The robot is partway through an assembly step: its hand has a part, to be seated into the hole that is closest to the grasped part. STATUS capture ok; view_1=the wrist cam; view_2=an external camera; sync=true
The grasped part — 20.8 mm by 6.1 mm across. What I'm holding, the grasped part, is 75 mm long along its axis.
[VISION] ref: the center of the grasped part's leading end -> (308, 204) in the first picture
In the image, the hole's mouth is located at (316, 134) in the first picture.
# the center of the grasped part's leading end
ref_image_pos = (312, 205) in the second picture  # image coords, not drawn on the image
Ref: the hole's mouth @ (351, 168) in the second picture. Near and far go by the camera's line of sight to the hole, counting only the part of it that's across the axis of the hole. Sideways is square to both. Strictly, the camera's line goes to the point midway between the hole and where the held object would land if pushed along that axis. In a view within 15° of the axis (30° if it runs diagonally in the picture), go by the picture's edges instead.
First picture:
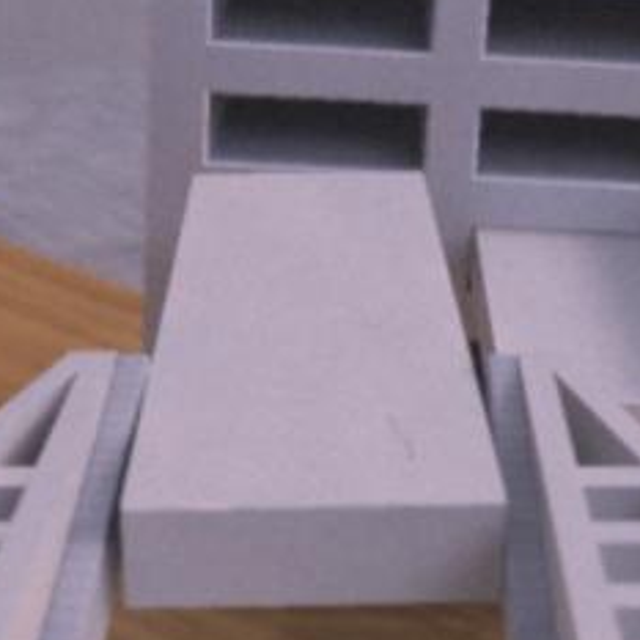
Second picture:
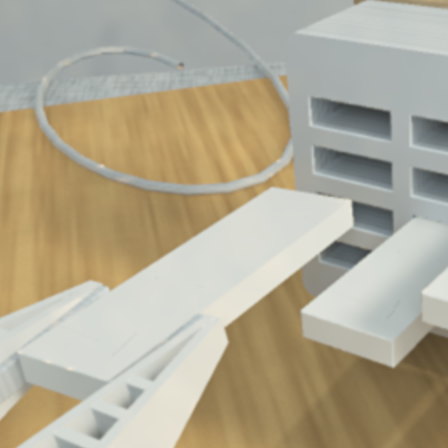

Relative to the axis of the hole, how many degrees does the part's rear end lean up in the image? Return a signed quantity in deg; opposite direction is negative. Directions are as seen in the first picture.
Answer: +1
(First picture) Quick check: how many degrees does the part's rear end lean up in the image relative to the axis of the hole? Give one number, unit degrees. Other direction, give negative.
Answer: +1
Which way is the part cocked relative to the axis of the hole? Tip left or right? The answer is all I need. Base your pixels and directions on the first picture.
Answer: Left
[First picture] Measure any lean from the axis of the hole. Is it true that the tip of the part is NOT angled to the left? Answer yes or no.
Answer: no
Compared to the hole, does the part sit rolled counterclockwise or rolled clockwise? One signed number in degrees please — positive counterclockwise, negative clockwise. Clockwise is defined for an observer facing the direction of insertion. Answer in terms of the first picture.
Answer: +3
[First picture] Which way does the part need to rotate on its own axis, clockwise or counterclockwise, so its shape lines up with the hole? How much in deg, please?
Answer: Clockwise, 3°
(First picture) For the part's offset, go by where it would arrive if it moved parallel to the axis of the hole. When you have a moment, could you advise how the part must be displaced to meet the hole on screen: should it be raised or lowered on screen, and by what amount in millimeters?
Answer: Raised, 2.7 mm
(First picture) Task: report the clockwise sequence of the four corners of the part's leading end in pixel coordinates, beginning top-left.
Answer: (194, 173), (422, 171), (421, 235), (195, 238)
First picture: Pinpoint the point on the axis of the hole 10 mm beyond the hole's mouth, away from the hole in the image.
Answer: (313, 159)
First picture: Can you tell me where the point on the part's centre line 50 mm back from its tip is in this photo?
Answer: (312, 396)
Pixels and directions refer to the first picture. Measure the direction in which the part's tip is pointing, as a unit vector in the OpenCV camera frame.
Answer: [-0.04, -0.26, 0.96]
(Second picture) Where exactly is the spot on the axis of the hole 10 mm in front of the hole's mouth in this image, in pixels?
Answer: (327, 184)
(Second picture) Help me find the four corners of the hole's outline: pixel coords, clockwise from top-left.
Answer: (312, 145), (391, 163), (391, 190), (314, 172)
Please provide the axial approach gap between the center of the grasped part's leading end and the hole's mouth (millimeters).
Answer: 16.2 mm
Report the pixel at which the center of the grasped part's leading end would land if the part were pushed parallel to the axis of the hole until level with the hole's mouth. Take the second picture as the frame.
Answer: (351, 178)
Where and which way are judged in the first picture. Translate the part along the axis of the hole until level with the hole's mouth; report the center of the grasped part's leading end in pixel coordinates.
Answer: (314, 160)
